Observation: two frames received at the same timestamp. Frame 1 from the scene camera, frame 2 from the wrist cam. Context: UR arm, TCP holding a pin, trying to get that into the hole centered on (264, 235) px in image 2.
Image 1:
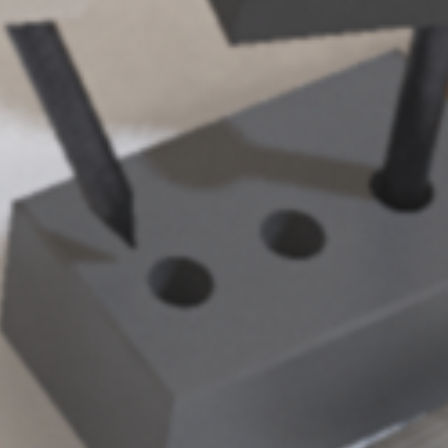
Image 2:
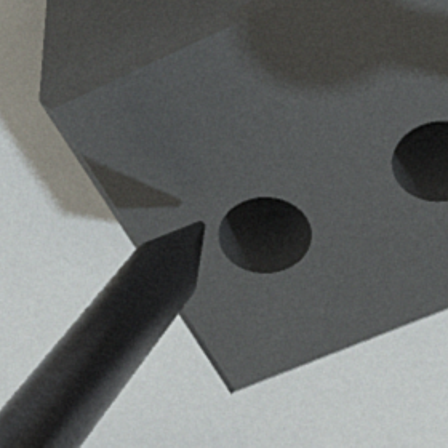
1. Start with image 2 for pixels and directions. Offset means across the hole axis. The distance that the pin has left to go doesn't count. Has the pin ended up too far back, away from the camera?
No

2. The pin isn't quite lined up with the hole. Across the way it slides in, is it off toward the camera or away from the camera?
toward

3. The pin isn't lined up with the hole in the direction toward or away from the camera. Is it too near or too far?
Too near

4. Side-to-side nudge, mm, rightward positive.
5 mm

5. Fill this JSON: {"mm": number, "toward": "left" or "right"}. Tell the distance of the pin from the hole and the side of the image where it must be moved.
{"mm": 5, "toward": "right"}

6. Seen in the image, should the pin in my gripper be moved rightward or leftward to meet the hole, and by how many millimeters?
Rightward, 5 mm

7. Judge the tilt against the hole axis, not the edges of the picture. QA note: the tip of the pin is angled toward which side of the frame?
Right

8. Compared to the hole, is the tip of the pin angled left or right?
Right.

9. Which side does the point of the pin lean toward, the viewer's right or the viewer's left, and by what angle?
The viewer's right, 23°

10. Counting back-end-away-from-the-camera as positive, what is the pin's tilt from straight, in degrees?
-9 degrees

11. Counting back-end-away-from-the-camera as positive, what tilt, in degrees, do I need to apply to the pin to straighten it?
9 degrees

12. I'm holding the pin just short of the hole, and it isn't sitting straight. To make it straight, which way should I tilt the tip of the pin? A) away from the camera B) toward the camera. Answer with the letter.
B
